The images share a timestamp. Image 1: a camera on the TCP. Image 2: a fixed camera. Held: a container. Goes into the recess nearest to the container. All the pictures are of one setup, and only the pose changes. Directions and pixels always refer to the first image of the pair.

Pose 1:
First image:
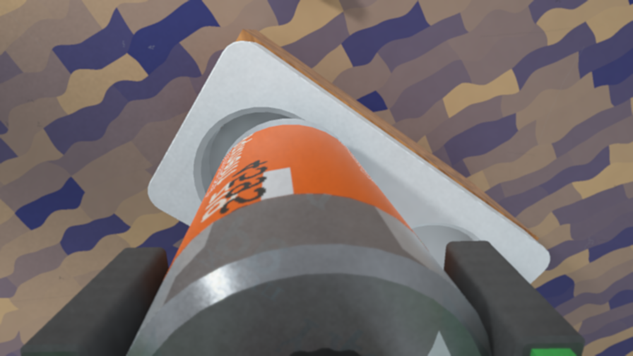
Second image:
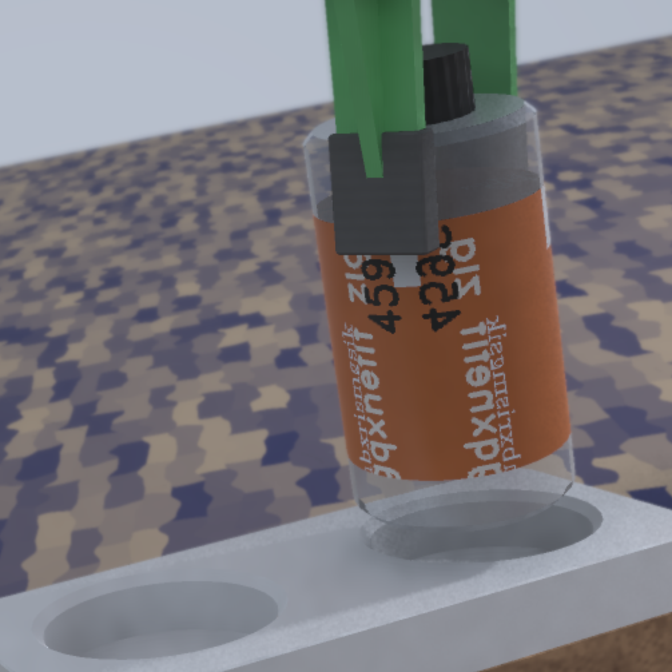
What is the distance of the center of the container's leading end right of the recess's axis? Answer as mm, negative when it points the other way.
8.3
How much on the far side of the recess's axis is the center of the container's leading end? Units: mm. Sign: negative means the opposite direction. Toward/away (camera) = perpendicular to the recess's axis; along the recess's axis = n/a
-3.5
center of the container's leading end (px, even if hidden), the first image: (289, 186)
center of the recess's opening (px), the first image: (265, 178)
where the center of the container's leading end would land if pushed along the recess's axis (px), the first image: (291, 176)

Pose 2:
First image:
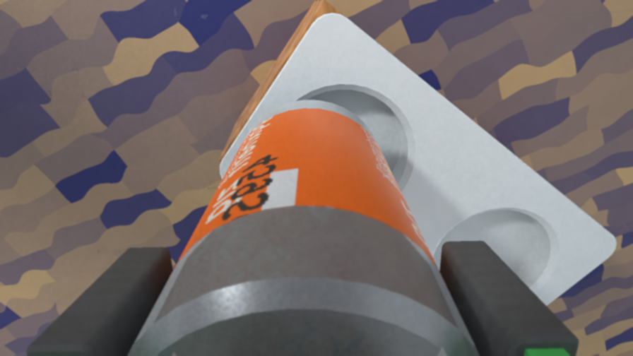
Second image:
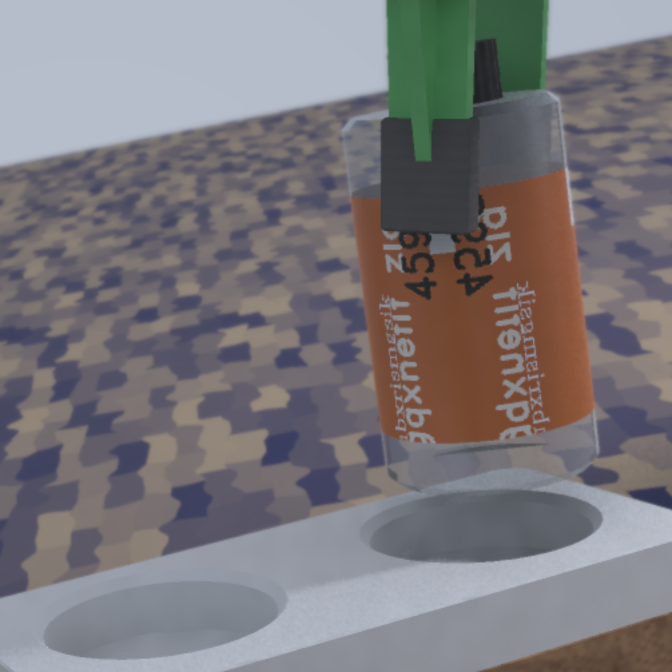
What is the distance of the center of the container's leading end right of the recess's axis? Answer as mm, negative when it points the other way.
-10.6
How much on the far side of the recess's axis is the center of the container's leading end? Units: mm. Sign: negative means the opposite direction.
-1.3
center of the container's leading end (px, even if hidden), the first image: (310, 168)
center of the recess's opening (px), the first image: (341, 158)
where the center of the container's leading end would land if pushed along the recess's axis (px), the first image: (310, 158)

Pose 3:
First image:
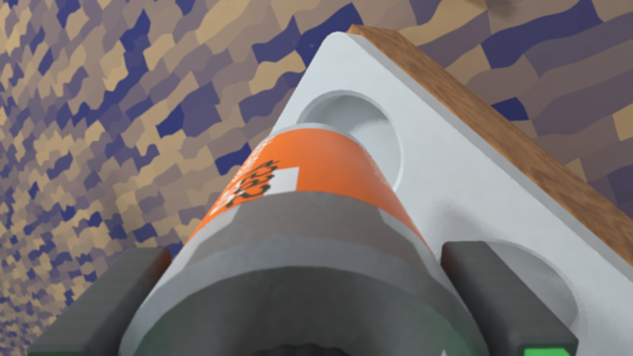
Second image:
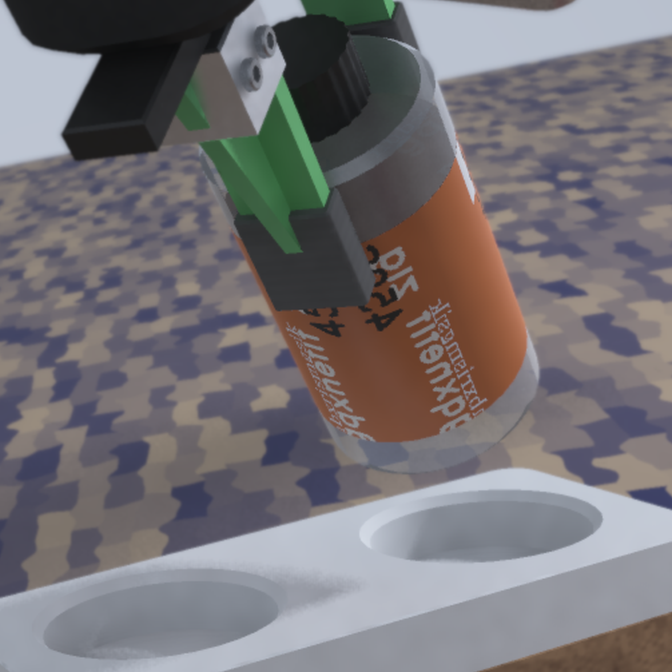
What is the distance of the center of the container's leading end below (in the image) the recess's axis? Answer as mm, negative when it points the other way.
7.0
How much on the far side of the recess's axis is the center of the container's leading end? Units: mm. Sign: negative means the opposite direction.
-1.7
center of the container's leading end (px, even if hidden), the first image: (310, 190)
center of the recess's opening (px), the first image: (342, 155)
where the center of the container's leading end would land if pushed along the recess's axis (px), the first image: (352, 170)

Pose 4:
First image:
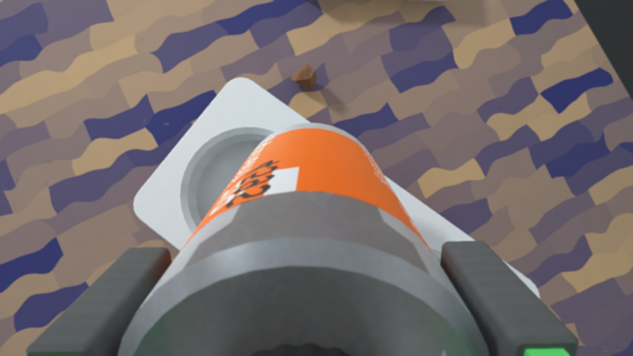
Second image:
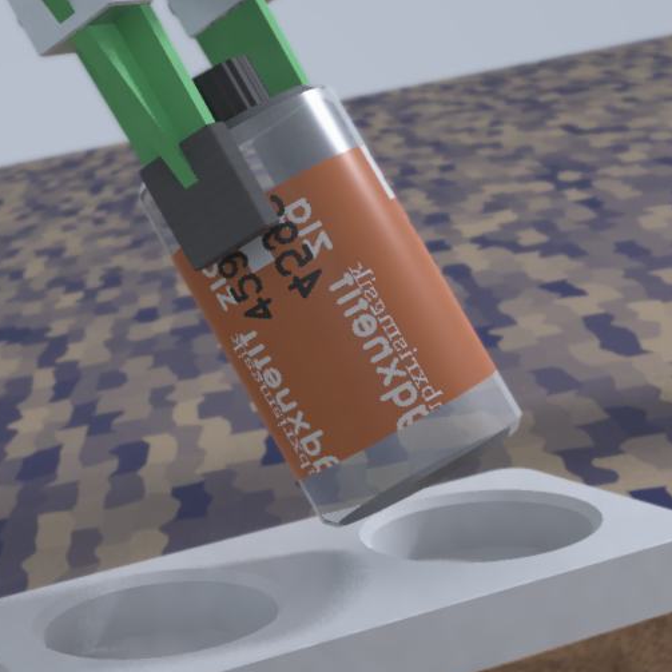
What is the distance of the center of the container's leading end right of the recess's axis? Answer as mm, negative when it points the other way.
23.6
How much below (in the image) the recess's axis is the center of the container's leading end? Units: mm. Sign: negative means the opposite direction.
1.4
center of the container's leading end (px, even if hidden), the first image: (310, 190)
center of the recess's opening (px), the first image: (247, 191)
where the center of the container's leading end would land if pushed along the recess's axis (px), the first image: (311, 195)

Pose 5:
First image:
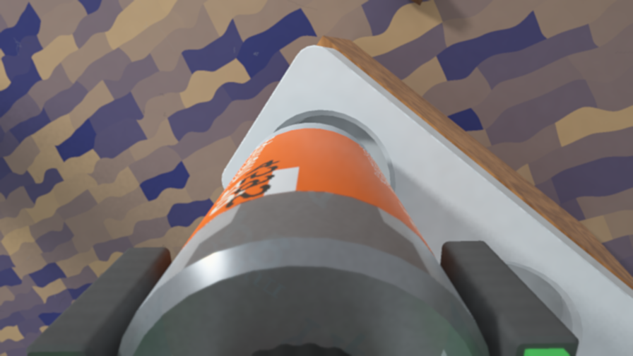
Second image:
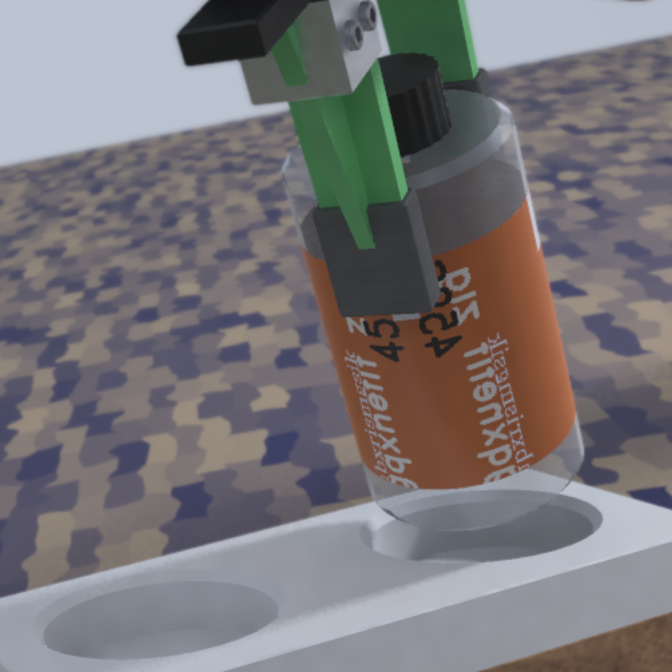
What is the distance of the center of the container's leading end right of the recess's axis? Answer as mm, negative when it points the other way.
-0.6
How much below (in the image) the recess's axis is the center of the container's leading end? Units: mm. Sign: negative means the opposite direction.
-0.3
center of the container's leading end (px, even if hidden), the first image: (310, 190)
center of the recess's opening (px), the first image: (323, 181)
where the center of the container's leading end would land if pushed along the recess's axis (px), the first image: (321, 180)
